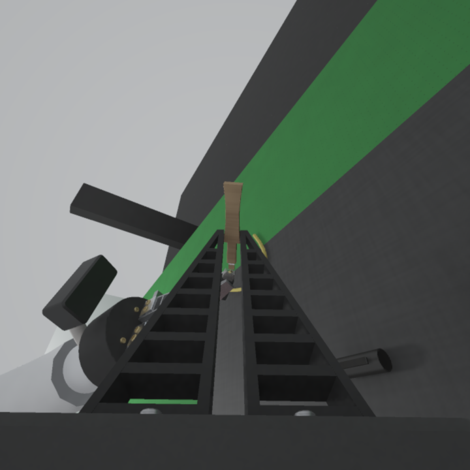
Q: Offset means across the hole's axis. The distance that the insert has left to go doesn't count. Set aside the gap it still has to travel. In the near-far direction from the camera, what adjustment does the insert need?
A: Move it farther from the camera.
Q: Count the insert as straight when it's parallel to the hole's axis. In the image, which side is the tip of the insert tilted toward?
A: Right
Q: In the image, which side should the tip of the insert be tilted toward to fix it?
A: Left
